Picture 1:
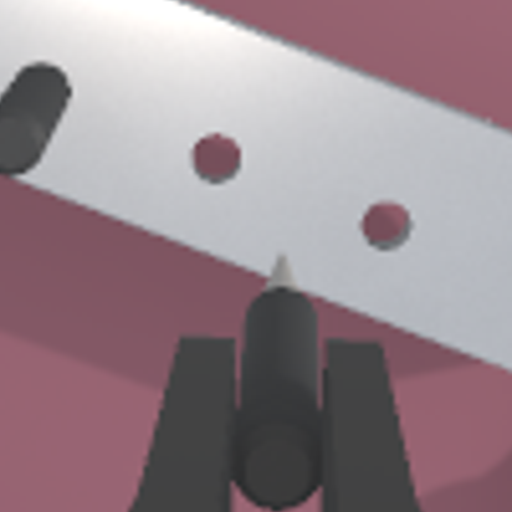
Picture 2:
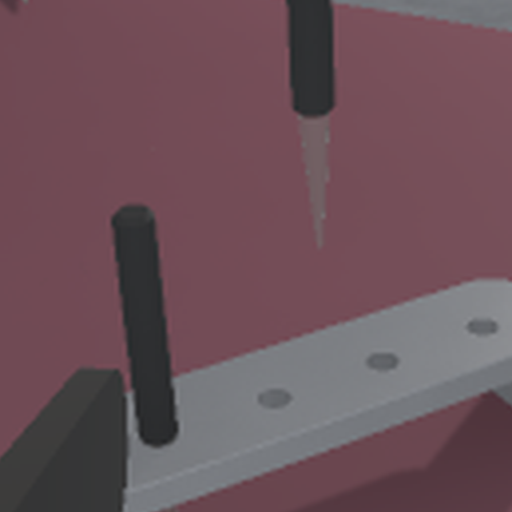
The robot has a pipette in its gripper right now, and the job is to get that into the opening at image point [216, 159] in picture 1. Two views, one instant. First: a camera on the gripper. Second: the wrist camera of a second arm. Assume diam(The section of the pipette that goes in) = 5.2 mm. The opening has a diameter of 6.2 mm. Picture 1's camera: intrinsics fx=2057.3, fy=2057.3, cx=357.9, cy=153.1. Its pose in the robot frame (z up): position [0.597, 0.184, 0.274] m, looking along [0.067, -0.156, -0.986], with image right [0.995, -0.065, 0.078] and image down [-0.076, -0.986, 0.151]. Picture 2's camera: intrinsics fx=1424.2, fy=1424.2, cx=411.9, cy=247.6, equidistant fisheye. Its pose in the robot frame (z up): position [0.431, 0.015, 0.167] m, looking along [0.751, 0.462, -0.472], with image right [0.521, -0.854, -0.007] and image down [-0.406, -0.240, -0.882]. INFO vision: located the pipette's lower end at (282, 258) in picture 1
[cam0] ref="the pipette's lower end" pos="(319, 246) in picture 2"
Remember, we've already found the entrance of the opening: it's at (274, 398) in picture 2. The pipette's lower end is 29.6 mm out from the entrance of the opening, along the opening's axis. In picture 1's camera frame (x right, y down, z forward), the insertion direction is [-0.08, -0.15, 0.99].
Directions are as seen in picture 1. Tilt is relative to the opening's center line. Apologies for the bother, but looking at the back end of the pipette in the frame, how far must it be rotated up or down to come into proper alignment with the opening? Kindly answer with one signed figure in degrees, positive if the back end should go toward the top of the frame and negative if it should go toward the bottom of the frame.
+1.9°
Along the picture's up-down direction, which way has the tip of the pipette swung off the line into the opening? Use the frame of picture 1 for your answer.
Upward
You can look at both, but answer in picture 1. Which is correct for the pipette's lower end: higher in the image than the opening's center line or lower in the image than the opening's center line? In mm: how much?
6.4 mm lower
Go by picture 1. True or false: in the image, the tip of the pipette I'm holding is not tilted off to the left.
True
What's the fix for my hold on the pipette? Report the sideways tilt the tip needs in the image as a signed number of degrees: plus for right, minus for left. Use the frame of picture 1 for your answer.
-2.7°
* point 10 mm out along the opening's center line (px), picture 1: (217, 172)
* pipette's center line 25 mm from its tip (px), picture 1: (281, 319)
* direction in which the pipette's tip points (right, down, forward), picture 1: [-0.03, -0.18, 0.98]
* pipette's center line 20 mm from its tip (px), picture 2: (315, 140)
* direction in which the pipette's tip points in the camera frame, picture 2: [0.01, 0.85, 0.52]
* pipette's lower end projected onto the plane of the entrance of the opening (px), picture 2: (326, 392)
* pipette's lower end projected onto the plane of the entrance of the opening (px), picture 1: (272, 210)
